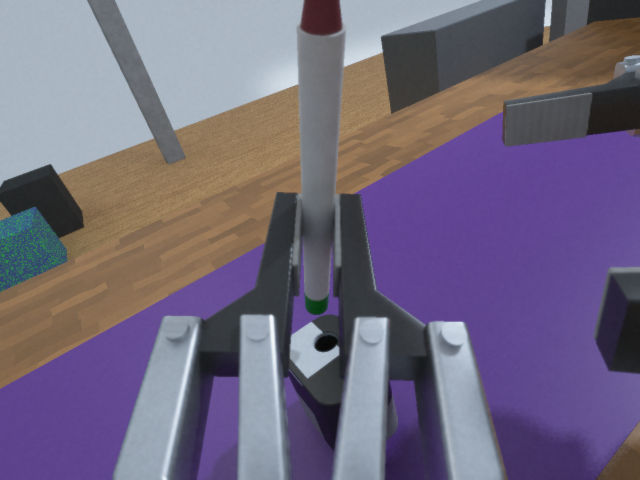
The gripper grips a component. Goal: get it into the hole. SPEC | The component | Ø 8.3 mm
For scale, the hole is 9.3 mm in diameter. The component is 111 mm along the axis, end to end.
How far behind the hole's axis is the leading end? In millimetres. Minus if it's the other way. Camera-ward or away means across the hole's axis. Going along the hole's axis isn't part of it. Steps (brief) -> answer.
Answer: Leading end at [316, 306], hole at [325, 341]
Gap along the axis ≈ 13.7 mm
Pushed straight in, it lands at [325, 332]
Its miss has a component of 8.6 px away from the viewer
Scale that way ≈ 1.98 px/mm
Offset = 8.6 / 1.98 = 4.3 mm
=> 4.3
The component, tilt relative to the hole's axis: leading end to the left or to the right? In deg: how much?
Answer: Left, 9°
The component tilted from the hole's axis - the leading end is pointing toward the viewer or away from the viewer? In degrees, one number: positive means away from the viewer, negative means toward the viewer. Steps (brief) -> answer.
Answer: If it were straight, the component would be seen about 49° from end-on
It's seen about 29° from end-on
Its top leans 49 - 29 = 20° toward the viewer, so its leading end points away from the viewer
=> 20
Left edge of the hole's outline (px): [313, 345]
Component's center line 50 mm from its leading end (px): [318, 208]
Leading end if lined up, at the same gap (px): [316, 314]
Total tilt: 23°
